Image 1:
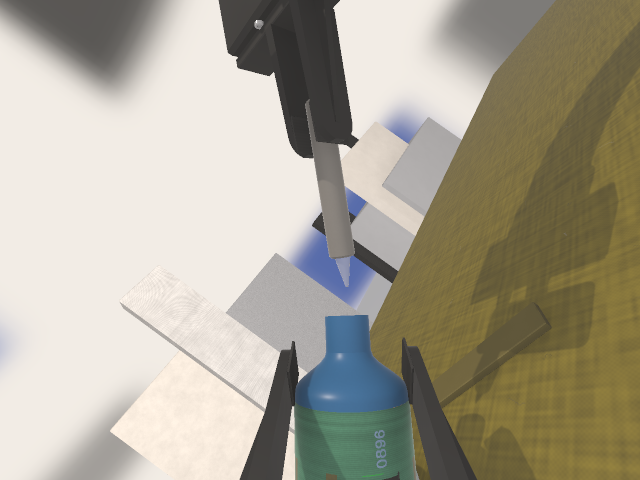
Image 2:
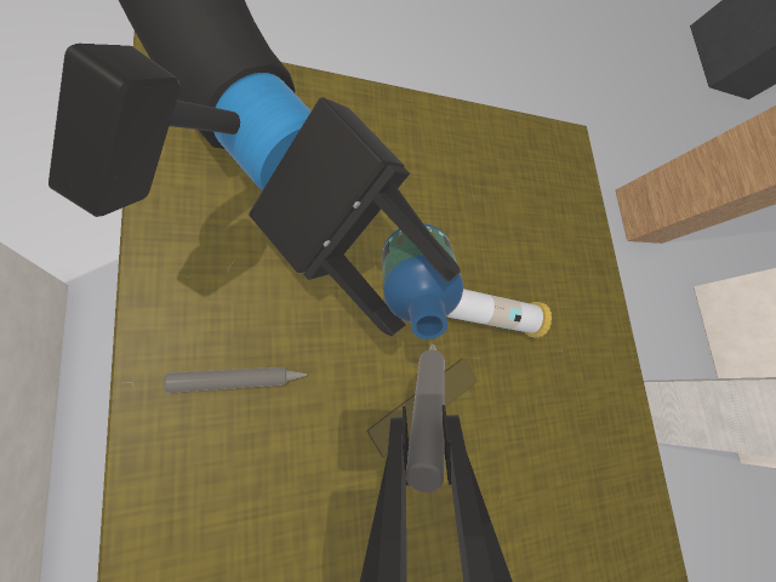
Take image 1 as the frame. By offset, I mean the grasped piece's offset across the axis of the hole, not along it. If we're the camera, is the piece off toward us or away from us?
away from us
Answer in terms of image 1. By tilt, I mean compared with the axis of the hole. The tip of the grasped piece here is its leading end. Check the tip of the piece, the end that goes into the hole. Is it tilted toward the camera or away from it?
Away from it
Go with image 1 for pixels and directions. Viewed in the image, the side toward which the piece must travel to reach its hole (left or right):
Left
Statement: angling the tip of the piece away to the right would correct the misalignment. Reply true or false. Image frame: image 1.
false
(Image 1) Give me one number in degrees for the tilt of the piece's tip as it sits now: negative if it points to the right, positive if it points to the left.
-6°
